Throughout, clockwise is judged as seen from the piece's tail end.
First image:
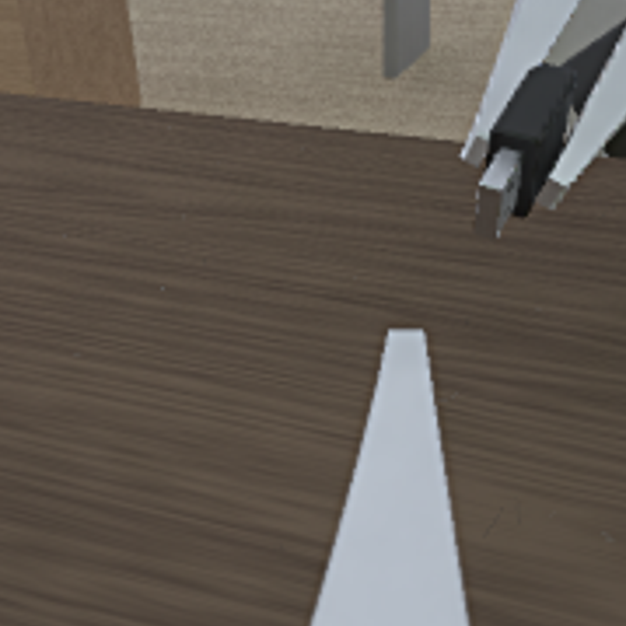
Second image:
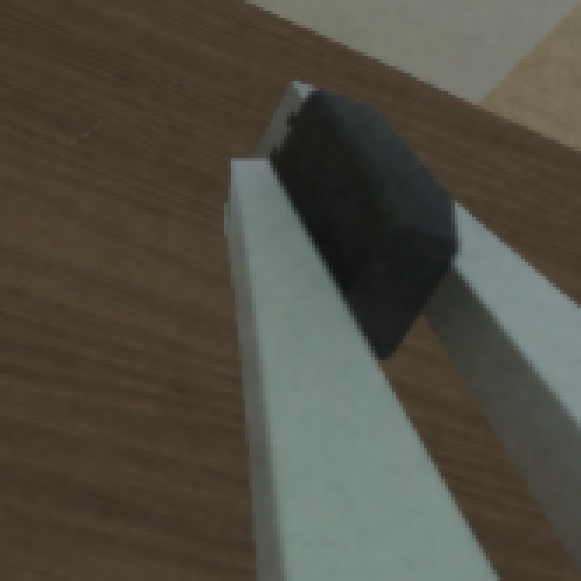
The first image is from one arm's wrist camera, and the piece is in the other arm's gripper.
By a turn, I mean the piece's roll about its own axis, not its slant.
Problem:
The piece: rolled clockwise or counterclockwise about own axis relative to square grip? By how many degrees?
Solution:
19° clockwise
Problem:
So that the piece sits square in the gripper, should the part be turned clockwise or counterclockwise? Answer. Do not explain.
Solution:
counterclockwise
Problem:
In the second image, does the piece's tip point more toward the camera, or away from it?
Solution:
away
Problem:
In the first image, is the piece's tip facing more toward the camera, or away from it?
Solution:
toward
